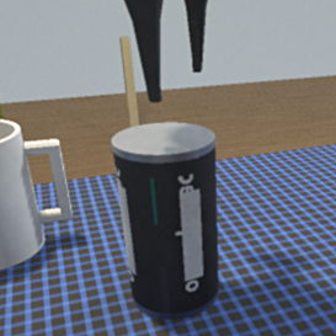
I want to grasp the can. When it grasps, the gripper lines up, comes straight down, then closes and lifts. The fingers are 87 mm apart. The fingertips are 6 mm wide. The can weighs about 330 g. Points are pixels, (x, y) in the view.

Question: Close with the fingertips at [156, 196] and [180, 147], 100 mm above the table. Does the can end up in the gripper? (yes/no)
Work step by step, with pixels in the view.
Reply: Way in: clear.
The fingers overlap it by 22 mm from their tips.
Width at the pads: 65 mm
Once gripped, the pads press on it head-on.
Weight: about 330 g
Center of mass: [170, 221], 2 mm horizontally from the middle of where it's gripped
The pads can hold that.
Answer: yes
